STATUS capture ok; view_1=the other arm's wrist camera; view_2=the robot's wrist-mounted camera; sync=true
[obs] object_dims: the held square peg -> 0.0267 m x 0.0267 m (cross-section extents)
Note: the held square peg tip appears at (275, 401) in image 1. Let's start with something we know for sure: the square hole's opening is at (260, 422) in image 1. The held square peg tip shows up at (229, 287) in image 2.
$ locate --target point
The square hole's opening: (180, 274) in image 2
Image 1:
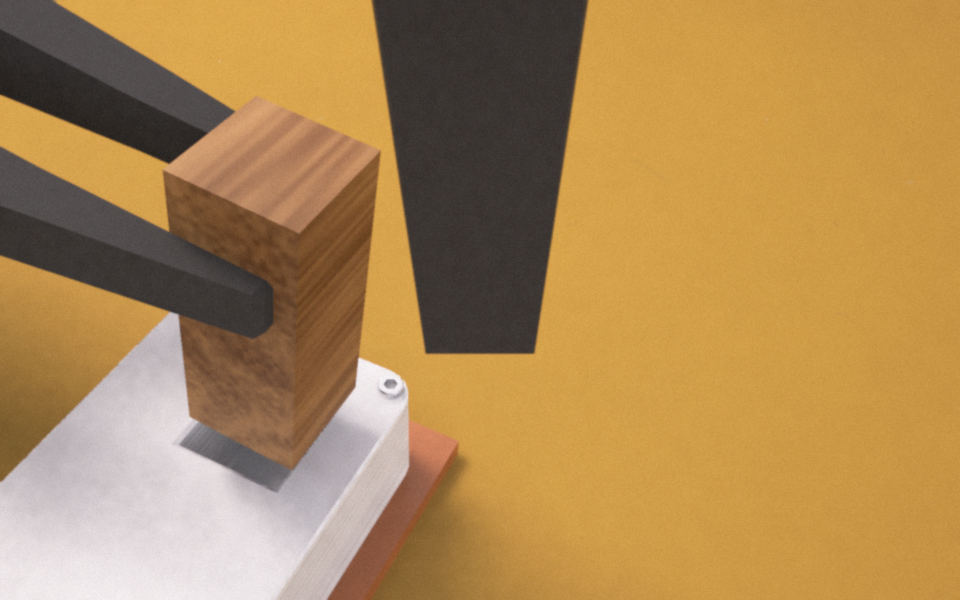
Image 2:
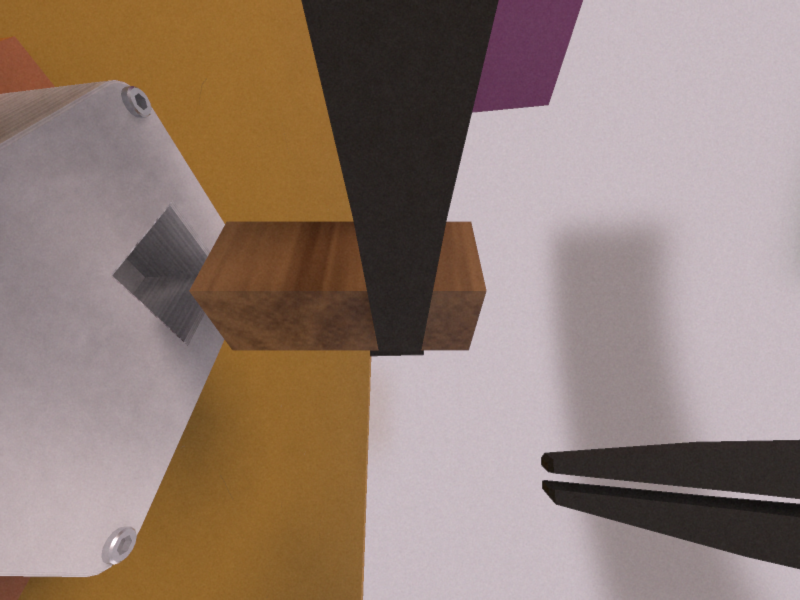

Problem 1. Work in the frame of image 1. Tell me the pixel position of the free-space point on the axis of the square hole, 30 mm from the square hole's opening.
(243, 339)
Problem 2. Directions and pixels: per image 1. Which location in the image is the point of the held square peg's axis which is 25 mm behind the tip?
(275, 330)
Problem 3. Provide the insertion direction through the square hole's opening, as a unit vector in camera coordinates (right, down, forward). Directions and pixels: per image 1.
[-0.05, 0.69, 0.72]
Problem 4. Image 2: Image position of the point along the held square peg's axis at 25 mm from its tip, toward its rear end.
(315, 287)
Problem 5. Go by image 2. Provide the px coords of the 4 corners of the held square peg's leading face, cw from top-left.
(226, 221), (256, 284), (232, 350), (189, 290)
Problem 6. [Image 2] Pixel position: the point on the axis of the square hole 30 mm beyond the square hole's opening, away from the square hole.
(281, 269)
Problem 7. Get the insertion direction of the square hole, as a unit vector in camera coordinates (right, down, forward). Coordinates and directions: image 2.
[-0.99, 0.04, 0.11]
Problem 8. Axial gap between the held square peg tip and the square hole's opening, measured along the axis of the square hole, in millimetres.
11.8 mm
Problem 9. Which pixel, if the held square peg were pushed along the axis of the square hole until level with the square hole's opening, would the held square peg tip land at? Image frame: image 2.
(192, 288)
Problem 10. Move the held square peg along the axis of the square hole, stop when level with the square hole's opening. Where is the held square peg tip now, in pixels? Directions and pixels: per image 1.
(280, 432)
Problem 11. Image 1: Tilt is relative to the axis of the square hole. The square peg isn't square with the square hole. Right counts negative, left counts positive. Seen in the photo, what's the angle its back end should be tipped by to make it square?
6.1°
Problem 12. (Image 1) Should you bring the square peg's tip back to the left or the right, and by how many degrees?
The right, 6.1°
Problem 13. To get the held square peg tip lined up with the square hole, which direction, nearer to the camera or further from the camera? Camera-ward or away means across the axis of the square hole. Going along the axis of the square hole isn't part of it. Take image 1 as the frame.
further
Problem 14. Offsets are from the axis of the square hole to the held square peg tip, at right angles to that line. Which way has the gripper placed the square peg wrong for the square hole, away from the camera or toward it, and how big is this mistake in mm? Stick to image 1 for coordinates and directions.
Toward the camera, 4.2 mm.
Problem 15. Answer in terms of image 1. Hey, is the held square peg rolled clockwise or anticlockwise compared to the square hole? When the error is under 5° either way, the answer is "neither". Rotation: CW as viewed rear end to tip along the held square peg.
neither
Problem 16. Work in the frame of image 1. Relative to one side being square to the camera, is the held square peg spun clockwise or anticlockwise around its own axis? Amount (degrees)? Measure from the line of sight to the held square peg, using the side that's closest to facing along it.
33.7° clockwise
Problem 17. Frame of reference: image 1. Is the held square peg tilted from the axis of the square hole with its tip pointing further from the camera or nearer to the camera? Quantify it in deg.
2.6° further
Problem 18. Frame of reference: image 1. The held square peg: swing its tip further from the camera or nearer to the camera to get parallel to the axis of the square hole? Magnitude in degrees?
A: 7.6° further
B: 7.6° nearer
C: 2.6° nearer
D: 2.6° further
C
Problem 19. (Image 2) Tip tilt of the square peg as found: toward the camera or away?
As found, the tip is tilted 6.0° toward the camera.
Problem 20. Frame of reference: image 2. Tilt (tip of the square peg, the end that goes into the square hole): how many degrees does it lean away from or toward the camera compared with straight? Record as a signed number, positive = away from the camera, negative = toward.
-6.0°
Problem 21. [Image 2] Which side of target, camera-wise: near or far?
Far.
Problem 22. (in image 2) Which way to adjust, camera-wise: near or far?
Near.
